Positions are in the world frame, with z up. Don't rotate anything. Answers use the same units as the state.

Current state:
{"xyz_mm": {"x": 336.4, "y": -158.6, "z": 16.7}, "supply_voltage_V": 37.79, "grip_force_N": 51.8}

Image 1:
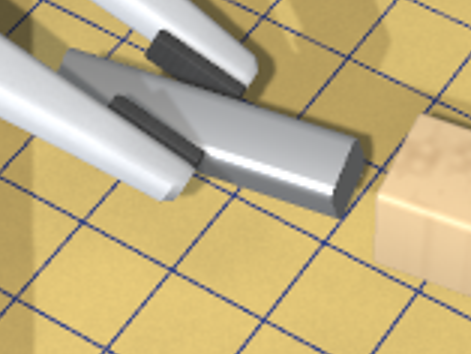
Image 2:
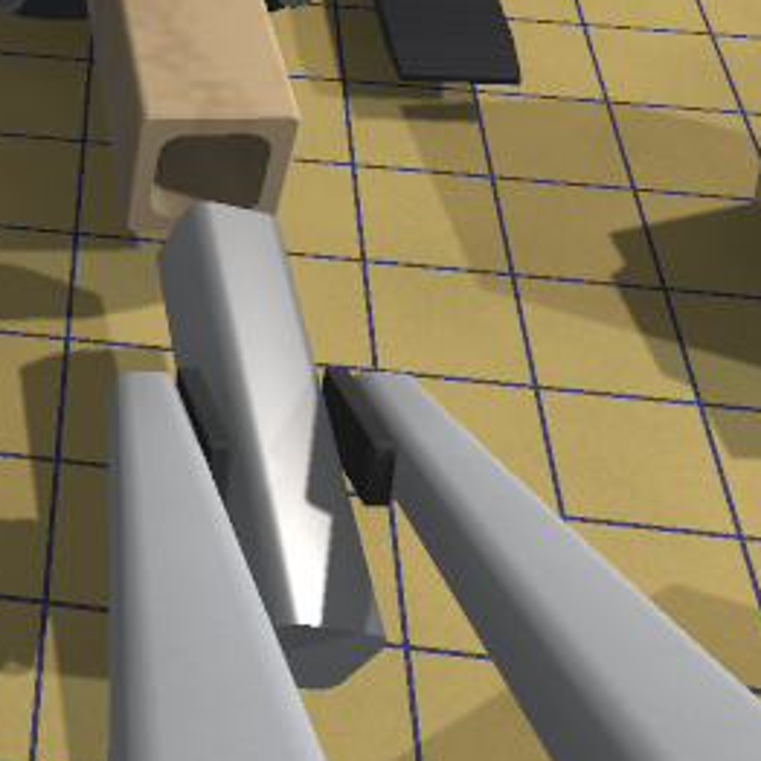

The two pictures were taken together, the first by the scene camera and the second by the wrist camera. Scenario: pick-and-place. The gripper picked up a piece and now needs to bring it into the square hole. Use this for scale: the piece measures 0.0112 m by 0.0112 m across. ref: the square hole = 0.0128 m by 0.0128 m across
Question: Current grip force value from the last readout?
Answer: 51.8 N
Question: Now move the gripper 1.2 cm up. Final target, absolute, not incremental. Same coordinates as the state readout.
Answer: {"x": 336.4, "y": -158.6, "z": 28.7}
